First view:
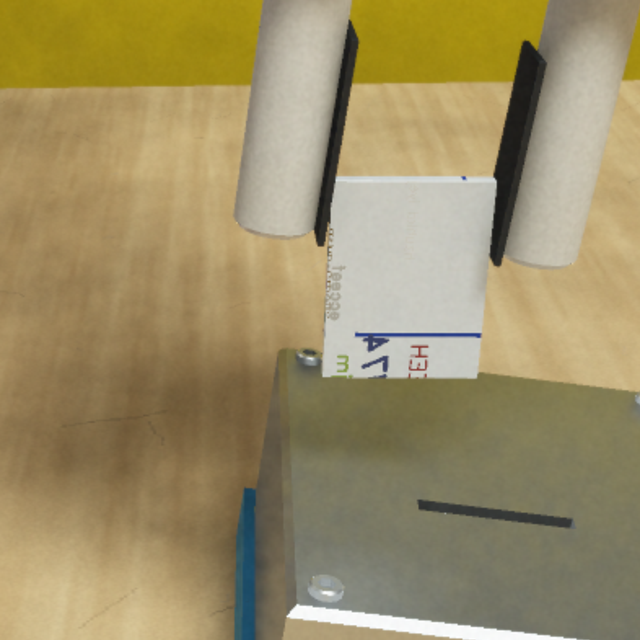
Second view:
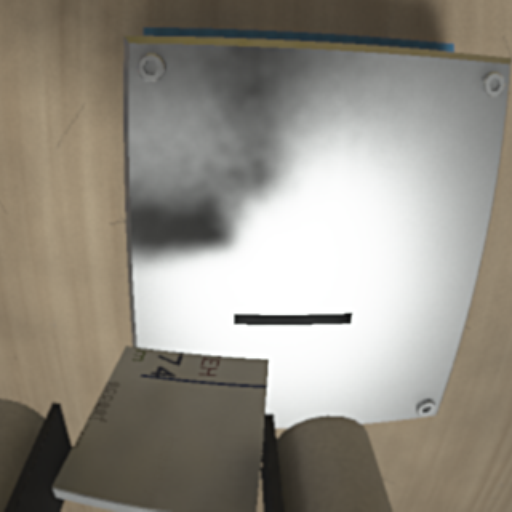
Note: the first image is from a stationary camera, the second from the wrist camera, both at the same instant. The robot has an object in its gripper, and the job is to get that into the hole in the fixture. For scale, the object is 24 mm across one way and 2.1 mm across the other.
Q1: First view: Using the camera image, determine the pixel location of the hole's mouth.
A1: [496, 514]
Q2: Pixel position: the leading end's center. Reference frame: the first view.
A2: [398, 375]
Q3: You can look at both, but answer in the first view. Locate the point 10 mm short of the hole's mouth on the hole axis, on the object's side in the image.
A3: [509, 459]
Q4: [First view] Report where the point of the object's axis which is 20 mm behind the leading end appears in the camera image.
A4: [407, 255]
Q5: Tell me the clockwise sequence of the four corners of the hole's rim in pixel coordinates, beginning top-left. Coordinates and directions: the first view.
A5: [417, 499], [572, 518], [576, 529], [419, 509]
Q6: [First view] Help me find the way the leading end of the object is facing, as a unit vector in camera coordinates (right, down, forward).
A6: [0.00, 0.89, 0.46]
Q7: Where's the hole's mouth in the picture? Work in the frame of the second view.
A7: [293, 319]
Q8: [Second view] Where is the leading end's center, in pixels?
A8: [196, 357]
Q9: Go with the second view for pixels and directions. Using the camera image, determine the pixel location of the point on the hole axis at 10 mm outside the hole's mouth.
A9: [299, 348]
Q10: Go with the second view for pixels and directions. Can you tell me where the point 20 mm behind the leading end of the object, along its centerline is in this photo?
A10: [170, 444]
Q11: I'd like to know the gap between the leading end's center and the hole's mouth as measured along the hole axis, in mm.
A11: 19.7
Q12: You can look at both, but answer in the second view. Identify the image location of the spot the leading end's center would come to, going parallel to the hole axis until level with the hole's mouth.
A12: [202, 298]
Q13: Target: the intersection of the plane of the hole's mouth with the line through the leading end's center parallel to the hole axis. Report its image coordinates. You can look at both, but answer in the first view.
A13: [377, 484]
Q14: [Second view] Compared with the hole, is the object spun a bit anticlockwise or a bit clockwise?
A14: anticlockwise
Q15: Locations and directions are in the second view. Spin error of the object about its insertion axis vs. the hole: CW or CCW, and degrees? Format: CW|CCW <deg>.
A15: CCW 2
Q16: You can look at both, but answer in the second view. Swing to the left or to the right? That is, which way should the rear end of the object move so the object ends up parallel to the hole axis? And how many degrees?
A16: 6 degrees right
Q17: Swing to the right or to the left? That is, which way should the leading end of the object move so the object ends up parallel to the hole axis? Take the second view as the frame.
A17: Left
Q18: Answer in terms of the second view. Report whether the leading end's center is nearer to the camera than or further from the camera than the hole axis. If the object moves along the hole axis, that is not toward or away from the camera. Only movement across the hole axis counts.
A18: Nearer
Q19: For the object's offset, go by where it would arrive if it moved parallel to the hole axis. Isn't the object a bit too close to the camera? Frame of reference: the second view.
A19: Yes
